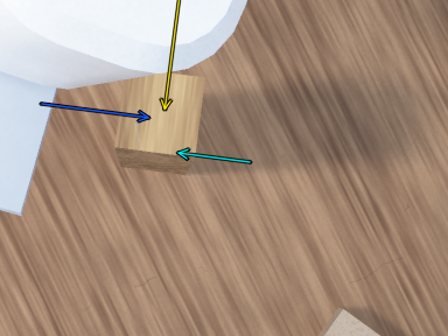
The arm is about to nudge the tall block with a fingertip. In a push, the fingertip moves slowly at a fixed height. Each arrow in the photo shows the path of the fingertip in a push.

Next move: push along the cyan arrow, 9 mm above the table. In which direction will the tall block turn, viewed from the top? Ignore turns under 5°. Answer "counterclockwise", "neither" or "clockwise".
clockwise
